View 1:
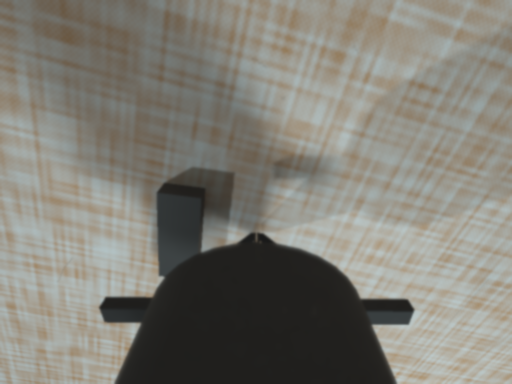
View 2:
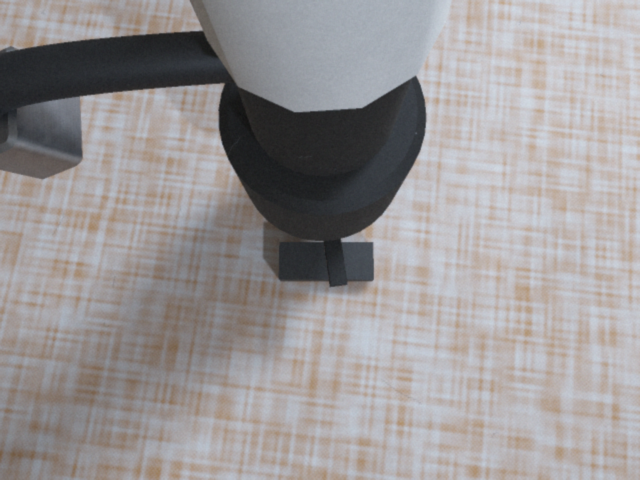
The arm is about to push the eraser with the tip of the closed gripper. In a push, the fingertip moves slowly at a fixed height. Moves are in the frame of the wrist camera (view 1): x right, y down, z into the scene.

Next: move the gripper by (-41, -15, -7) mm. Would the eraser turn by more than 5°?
Yes.
